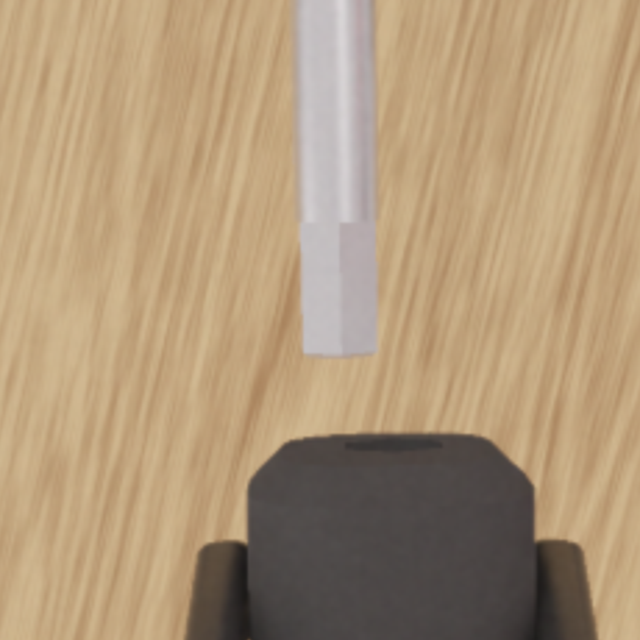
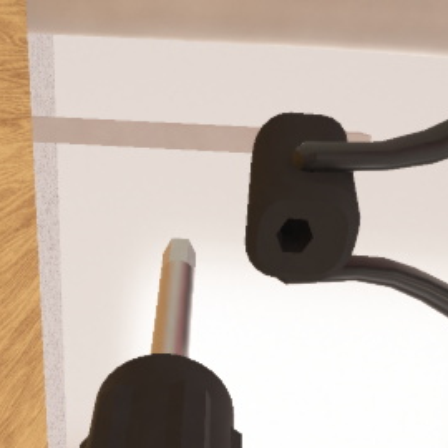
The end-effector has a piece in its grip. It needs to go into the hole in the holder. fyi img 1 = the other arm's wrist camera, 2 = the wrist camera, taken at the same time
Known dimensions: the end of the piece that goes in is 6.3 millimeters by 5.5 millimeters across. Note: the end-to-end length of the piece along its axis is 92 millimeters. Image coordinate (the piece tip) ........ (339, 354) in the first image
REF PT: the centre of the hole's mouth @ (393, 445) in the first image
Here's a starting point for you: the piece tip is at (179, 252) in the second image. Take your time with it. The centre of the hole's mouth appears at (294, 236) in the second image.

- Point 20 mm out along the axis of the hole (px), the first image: (387, 130)
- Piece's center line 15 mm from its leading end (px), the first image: (335, 151)
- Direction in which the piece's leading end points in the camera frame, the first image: [0.02, 0.99, 0.17]
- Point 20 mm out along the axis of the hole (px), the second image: (295, 286)
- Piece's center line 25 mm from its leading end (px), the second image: (173, 319)
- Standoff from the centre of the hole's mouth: 4.2 mm
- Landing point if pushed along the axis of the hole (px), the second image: (181, 242)
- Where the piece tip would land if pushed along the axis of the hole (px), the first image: (340, 411)

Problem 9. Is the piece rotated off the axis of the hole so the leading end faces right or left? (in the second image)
Left

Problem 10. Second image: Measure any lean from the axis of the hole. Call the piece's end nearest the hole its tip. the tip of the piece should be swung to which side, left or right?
right

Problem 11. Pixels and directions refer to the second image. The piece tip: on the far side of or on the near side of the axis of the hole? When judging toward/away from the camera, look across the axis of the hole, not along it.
Far side

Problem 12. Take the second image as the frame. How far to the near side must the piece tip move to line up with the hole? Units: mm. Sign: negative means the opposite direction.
2.3

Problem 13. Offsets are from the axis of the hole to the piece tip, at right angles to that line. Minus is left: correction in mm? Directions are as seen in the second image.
21.6 mm

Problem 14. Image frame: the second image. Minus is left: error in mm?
-21.6 mm

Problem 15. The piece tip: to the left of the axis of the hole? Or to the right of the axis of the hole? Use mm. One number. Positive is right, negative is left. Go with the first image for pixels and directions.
-3.6

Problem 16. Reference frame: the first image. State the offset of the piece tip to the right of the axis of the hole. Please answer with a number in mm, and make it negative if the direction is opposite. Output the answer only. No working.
-3.6
